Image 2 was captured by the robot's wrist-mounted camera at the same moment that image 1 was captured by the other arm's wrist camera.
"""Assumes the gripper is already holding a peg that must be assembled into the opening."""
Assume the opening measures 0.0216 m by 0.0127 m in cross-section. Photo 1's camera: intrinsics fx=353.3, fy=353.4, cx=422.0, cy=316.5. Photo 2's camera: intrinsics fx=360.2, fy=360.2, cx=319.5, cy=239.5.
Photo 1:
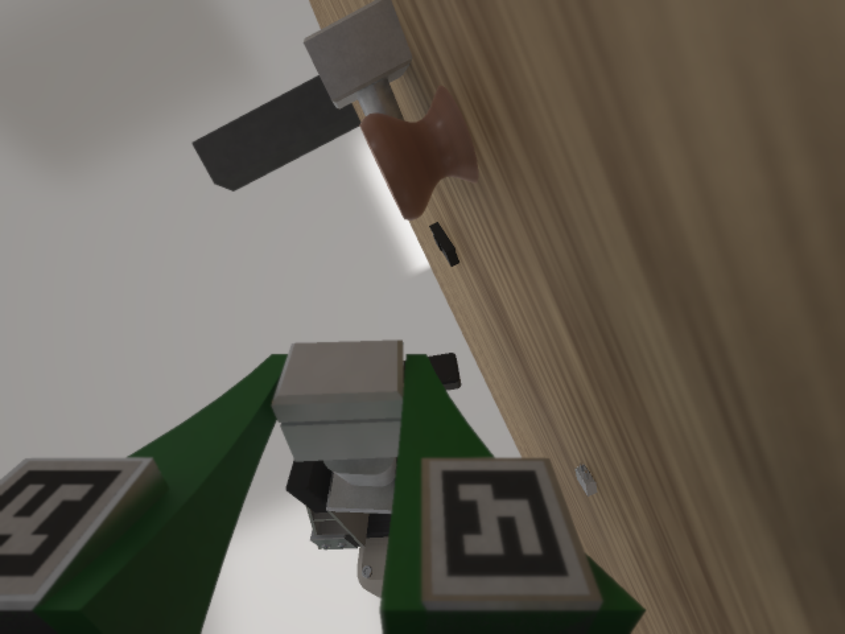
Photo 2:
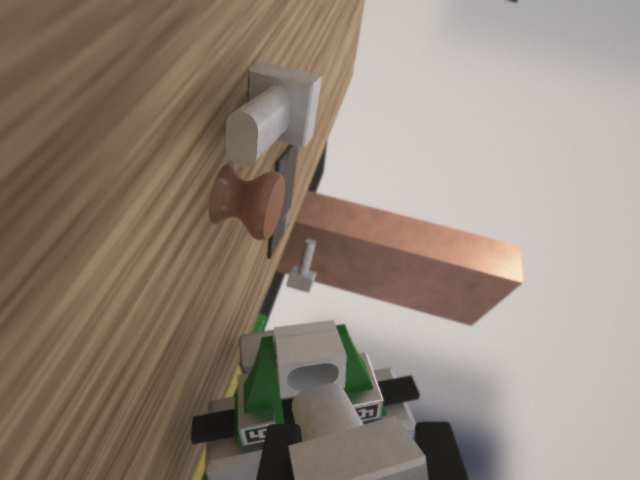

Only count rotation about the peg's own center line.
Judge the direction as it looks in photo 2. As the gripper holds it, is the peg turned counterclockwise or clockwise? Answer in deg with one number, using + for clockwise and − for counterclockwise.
-5
